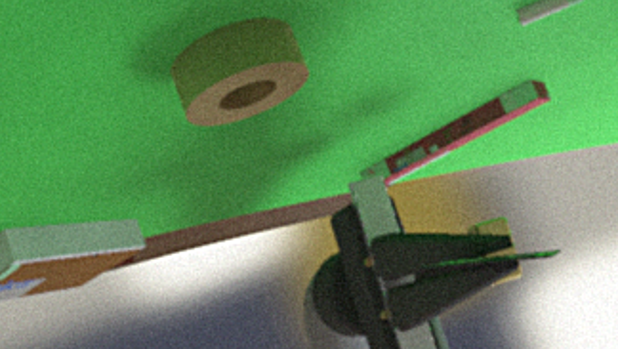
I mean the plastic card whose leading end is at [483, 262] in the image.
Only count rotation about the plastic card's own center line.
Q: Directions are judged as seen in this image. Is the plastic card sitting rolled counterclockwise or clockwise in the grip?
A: clockwise
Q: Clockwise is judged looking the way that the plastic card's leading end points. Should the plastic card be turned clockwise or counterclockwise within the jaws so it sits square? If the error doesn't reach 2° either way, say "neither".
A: clockwise
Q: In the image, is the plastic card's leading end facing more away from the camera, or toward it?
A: toward
